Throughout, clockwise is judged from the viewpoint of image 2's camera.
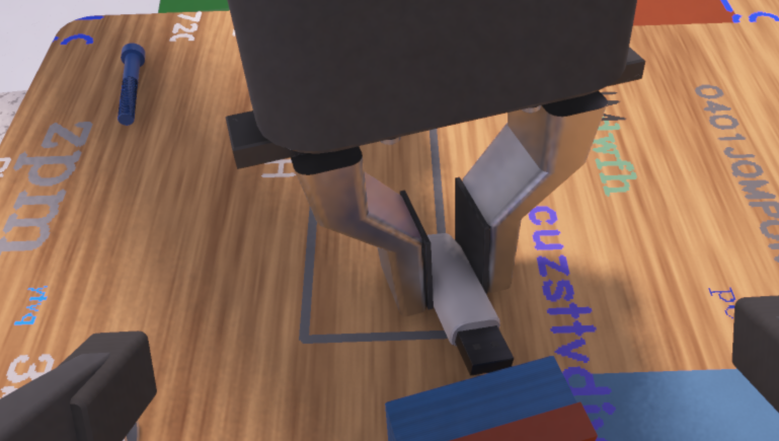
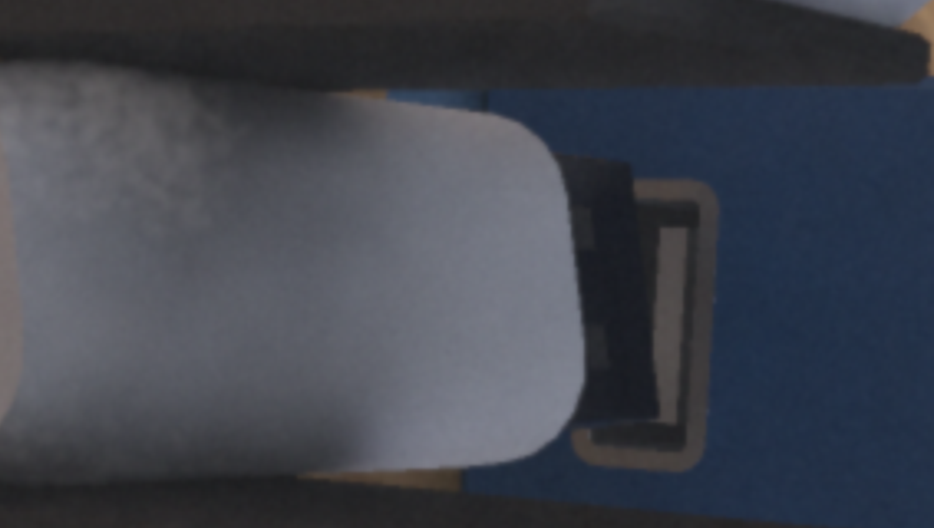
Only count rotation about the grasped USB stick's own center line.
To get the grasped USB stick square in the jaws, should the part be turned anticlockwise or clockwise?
Clockwise

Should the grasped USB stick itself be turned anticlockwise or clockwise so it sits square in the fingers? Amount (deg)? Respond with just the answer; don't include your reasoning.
Clockwise, 10 degrees
